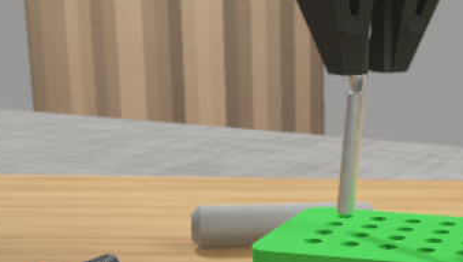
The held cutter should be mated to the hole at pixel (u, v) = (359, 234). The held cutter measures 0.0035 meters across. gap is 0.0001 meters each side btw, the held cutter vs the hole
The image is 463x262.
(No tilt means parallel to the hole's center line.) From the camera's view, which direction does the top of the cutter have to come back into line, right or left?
Left
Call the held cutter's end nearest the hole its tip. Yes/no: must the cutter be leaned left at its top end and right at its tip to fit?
yes
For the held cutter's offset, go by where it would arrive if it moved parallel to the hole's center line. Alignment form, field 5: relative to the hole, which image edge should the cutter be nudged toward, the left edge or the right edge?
Right edge
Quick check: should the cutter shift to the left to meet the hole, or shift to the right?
It should shift to the right.
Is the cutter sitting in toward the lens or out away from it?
out
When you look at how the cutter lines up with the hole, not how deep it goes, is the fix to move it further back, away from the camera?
No
